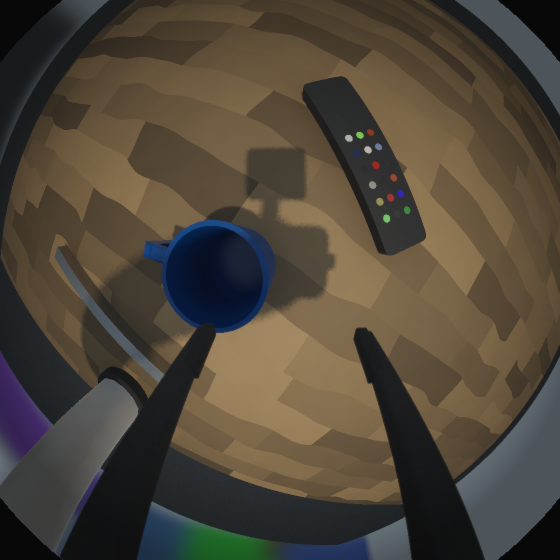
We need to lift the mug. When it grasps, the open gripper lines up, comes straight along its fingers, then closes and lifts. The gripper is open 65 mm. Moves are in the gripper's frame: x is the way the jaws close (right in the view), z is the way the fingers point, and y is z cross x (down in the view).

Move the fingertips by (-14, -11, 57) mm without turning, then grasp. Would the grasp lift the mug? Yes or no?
Yes
